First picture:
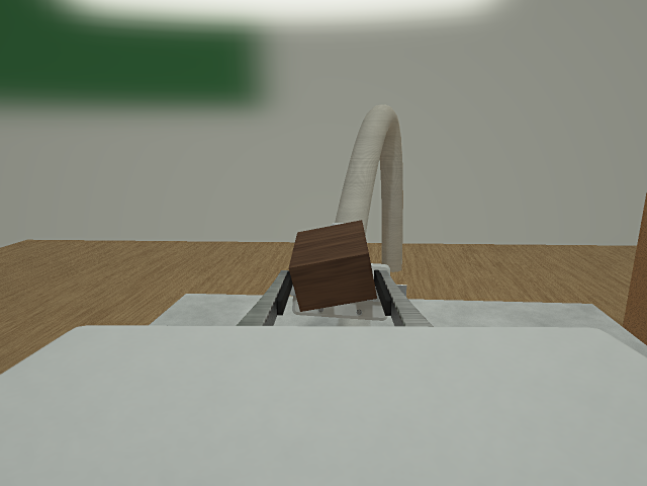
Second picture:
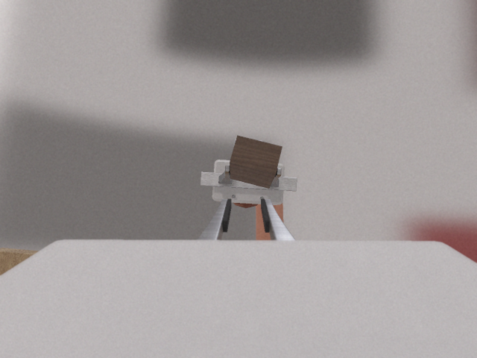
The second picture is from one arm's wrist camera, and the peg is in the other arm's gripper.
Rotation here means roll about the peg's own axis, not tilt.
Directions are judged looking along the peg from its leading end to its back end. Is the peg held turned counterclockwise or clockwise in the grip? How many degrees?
Clockwise, 11 degrees
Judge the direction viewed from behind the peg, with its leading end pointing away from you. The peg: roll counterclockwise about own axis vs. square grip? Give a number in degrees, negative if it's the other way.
11
